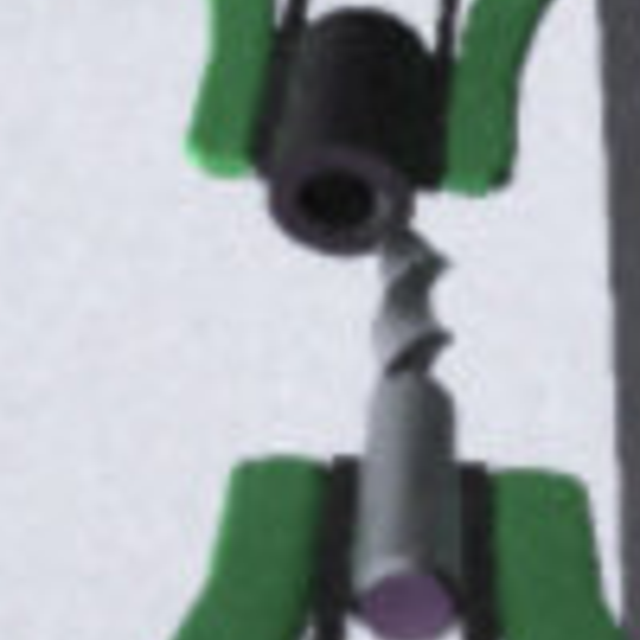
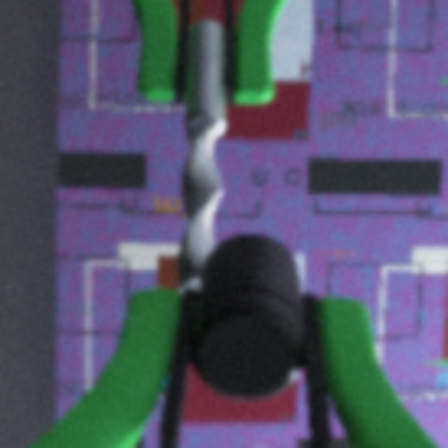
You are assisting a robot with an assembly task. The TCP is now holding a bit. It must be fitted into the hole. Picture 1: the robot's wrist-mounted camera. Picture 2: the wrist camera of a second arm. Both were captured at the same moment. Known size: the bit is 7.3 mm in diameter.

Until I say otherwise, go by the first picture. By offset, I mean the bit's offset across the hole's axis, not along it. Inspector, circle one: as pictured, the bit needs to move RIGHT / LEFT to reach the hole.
Left

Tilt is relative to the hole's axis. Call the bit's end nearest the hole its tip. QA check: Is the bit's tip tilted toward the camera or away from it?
The tip is tilted 24° away from the camera.

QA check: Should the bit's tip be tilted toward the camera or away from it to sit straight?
The tip should be tilted 24° toward the camera.

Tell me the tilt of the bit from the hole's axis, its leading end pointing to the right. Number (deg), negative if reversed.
-1

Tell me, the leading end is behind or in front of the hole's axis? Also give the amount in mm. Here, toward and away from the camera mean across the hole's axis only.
2.3 mm behind
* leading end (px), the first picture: [415, 249]
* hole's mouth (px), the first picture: [340, 204]
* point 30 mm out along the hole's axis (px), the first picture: [302, 438]
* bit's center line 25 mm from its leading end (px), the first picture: [412, 349]
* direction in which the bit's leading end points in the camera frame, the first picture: [0.02, -0.25, 0.97]
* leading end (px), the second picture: [199, 285]
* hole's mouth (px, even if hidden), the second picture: [250, 277]
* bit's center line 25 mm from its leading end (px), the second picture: [202, 174]
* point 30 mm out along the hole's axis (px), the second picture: [252, 205]
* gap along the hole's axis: 2.5 mm
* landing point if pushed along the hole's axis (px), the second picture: [198, 292]
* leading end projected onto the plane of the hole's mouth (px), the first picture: [417, 231]

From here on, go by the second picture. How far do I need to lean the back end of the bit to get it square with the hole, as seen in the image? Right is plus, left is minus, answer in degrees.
4°

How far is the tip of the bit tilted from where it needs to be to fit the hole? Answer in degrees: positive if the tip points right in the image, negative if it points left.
+4°
